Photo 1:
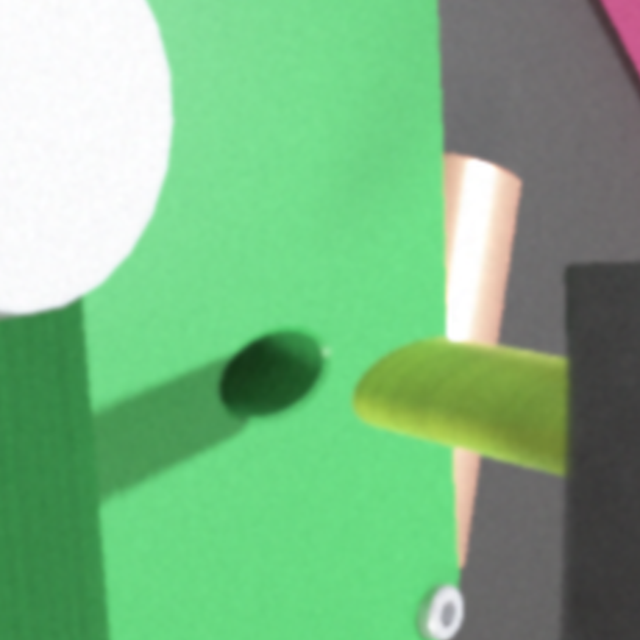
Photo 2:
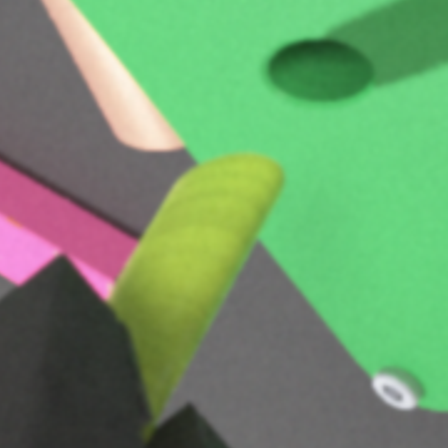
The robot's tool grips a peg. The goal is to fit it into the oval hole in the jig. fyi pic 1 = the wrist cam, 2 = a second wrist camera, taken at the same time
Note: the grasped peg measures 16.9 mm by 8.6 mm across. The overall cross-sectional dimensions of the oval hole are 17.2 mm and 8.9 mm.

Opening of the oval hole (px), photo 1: [277, 374]
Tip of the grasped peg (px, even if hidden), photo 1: [417, 381]
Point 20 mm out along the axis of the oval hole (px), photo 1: [430, 392]
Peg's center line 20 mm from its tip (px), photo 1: [547, 410]
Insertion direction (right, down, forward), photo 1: [-0.85, -0.08, 0.53]
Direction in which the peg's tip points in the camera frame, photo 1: [-0.65, -0.12, 0.75]
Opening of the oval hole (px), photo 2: [315, 74]
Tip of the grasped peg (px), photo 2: [227, 189]
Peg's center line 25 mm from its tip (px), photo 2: [136, 347]
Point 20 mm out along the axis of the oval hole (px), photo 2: [214, 194]
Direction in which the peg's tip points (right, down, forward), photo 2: [0.44, -0.68, 0.58]
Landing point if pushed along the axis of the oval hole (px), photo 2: [318, 80]
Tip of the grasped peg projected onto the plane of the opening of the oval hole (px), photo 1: [278, 365]
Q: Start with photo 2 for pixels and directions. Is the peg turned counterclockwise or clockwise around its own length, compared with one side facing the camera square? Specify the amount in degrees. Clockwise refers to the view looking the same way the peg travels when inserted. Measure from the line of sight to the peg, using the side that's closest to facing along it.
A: Clockwise, 25 degrees
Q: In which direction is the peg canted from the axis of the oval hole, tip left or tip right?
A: Left
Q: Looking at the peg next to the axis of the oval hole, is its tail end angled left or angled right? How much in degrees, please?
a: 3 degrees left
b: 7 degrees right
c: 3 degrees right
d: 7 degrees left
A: b
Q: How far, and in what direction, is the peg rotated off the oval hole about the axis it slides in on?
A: 5 degrees counterclockwise
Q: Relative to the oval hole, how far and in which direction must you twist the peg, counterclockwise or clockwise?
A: Twist it 5° clockwise.
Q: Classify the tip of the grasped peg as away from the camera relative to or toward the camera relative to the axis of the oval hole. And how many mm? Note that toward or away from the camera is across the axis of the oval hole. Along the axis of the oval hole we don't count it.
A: Away, 0.7 mm
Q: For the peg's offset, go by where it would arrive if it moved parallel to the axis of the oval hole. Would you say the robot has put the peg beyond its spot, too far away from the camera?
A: Yes
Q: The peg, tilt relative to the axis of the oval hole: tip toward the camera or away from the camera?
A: Away
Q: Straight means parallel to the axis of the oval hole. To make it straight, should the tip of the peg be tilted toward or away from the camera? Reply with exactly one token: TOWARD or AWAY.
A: TOWARD
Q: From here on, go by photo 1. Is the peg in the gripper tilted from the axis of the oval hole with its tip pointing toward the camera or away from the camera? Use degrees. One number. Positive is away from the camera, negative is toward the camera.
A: 17
